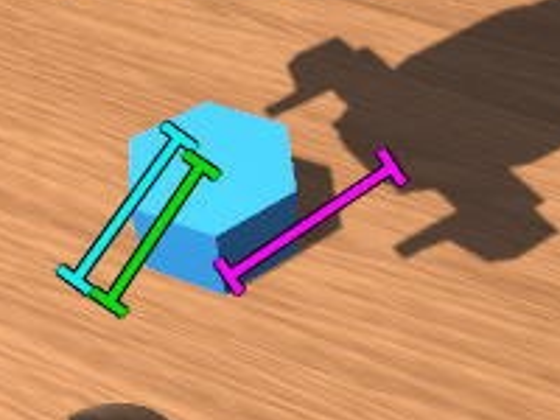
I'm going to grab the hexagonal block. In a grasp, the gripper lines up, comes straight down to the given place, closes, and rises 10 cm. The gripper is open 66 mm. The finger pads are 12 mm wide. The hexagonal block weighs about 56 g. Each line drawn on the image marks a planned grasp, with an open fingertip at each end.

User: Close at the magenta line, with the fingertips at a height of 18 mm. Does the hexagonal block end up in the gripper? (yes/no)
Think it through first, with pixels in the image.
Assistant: Open fingertips: (229, 276) and (391, 167)
Way in: clear.
The fingers overlap it by 12 mm from their tips.
They only catch its edge, so the first finger pushes it aside.
Answer: no
